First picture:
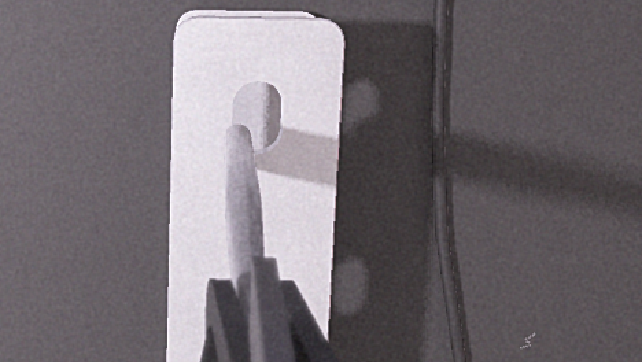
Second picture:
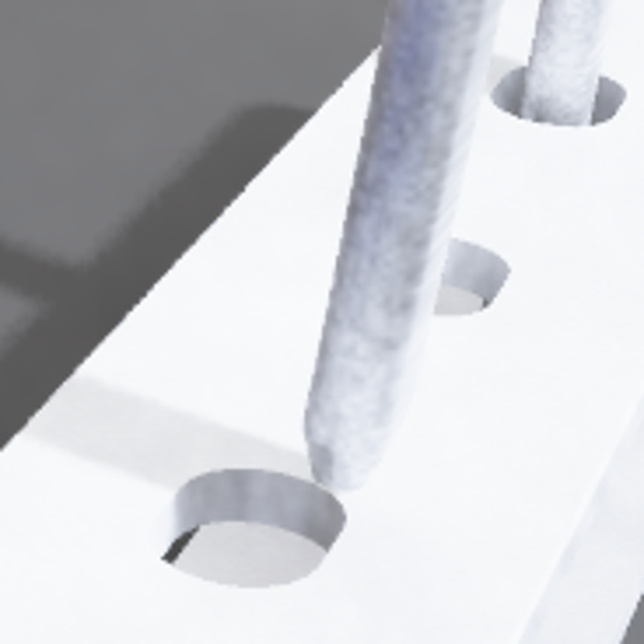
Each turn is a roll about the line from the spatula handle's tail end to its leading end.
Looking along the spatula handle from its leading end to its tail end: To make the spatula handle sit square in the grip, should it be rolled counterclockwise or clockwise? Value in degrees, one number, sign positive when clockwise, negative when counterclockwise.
-0.4

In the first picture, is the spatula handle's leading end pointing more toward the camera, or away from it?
Away
